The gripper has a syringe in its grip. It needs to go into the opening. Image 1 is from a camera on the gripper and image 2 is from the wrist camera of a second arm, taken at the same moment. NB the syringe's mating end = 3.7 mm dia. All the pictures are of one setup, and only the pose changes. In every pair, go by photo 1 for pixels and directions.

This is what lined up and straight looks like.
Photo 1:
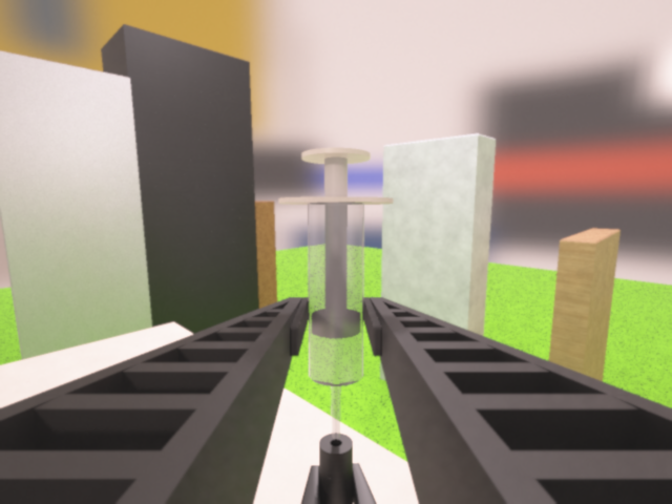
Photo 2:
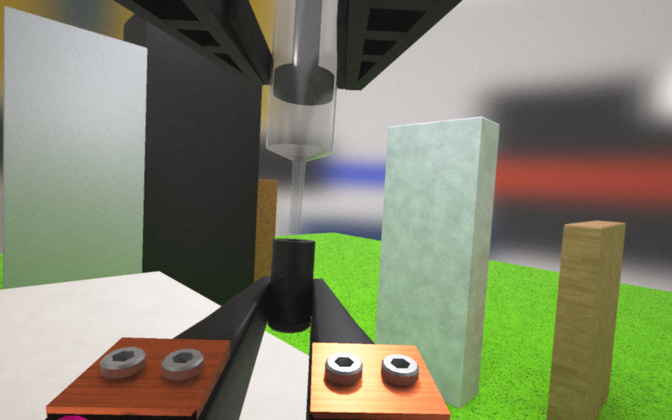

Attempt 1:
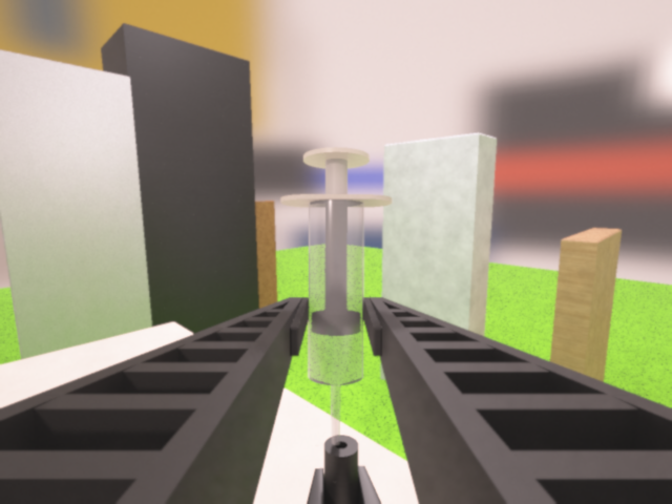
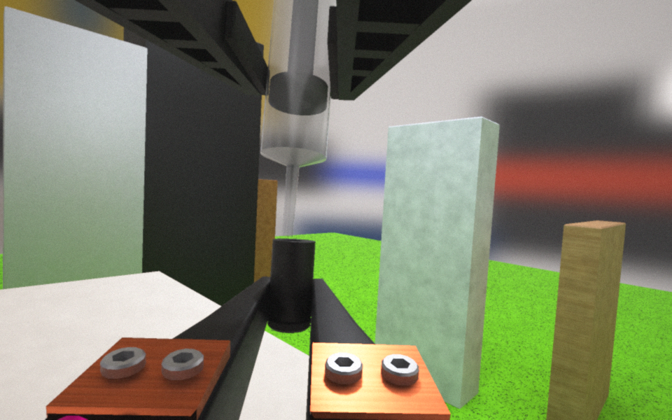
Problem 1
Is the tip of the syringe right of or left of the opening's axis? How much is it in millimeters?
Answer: 2 mm left

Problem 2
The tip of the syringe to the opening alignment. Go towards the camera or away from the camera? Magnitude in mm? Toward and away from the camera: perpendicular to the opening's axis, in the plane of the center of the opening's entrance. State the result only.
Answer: 0 mm
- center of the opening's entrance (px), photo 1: [341, 445]
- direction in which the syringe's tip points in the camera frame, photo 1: [0.00, 1.00, -0.01]

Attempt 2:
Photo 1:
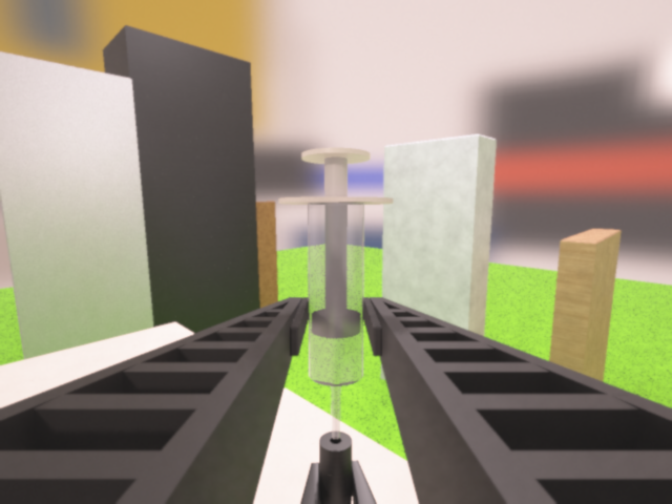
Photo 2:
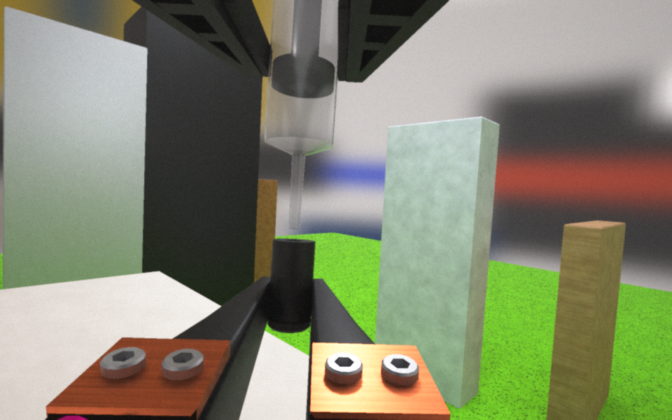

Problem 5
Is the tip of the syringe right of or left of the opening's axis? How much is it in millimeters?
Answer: 0 mm

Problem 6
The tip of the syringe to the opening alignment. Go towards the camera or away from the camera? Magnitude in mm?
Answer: 3 mm away
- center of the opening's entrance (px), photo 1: [335, 440]
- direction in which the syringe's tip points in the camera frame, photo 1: [0.00, 1.00, 0.09]

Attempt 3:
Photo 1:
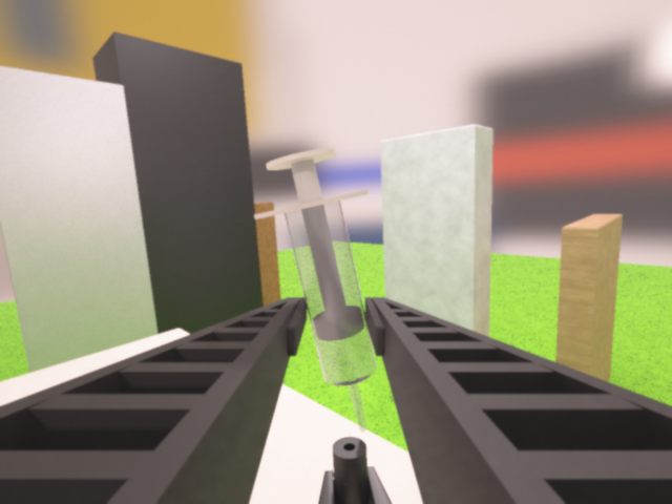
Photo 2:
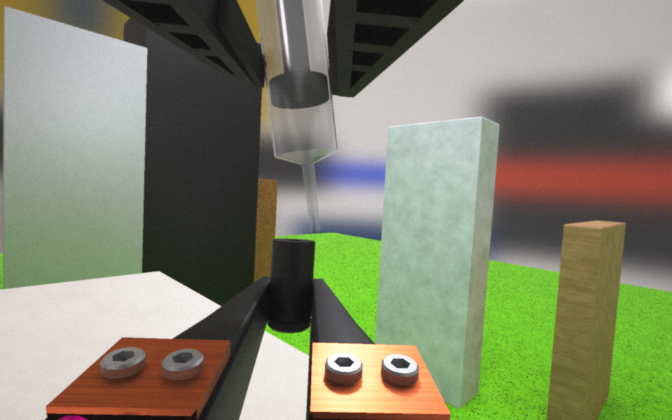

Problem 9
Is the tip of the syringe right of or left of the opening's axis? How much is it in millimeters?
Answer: 5 mm right

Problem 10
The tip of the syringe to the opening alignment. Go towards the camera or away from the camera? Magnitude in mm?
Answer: 6 mm towards
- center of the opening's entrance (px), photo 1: [349, 446]
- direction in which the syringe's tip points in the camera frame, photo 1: [0.22, 0.97, 0.15]

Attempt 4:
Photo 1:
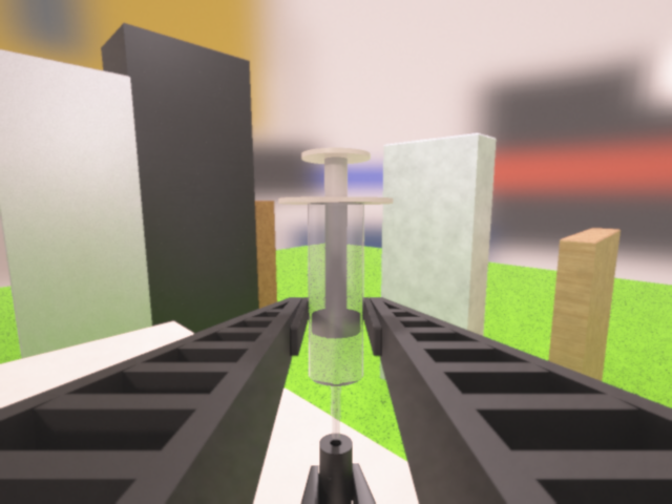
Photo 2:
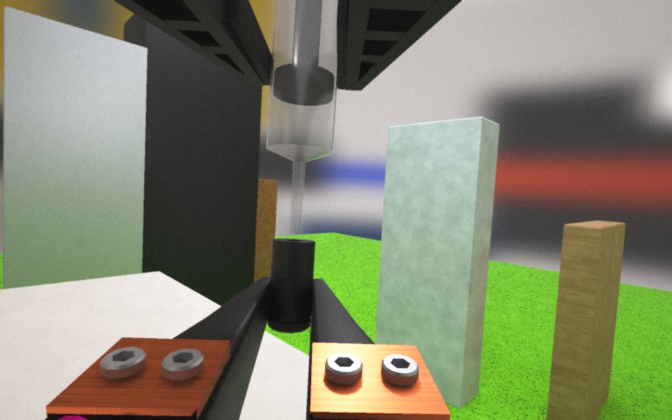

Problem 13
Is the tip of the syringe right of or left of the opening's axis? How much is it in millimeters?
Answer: 0 mm

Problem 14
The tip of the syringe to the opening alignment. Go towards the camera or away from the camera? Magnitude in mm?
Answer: 0 mm
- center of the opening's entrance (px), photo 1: [335, 442]
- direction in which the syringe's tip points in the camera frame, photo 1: [0.00, 1.00, 0.09]

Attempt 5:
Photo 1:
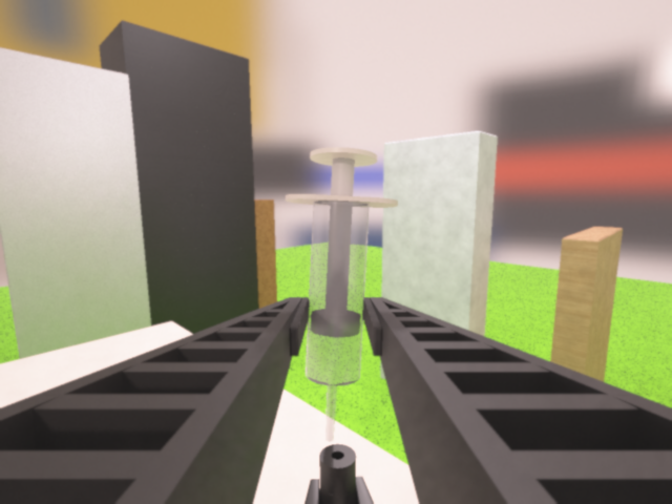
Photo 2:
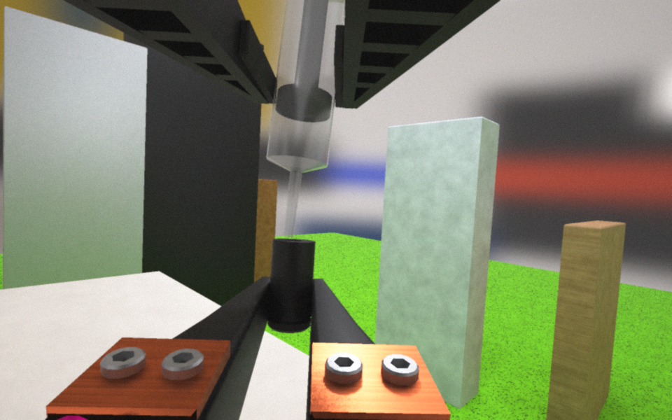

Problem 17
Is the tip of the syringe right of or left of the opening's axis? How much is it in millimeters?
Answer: 3 mm left

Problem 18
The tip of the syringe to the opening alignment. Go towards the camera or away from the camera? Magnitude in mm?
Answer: 8 mm towards
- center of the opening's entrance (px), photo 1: [337, 455]
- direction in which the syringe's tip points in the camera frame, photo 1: [-0.05, 1.00, 0.04]
